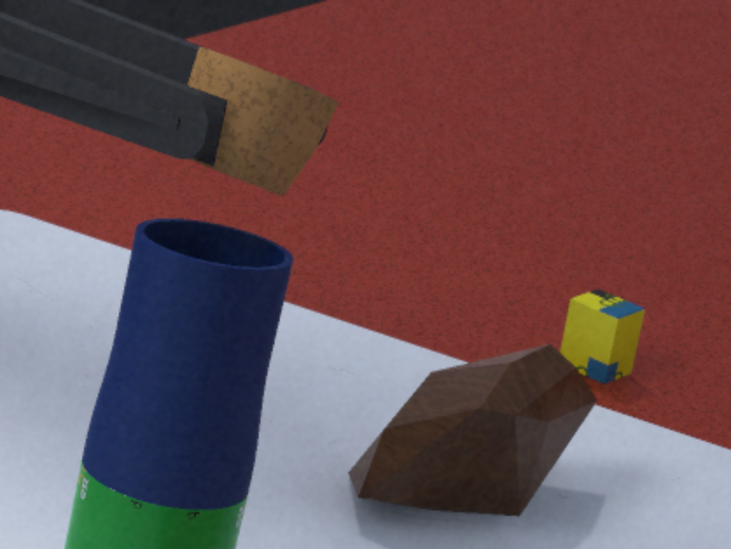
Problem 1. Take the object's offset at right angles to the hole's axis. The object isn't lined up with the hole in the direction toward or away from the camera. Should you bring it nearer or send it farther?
Nearer
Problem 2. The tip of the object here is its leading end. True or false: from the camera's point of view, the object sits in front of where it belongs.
False
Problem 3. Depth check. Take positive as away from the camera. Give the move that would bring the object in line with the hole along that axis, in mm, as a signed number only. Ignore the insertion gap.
-15.0
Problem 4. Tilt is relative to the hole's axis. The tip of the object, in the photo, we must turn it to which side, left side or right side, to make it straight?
right
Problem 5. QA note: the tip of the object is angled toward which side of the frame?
Left
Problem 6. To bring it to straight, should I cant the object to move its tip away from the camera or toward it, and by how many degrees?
Tip away from the camera, 12°
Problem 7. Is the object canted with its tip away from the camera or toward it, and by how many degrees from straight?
Tip toward the camera, 12°
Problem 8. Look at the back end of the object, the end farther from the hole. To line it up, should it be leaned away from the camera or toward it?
Toward it
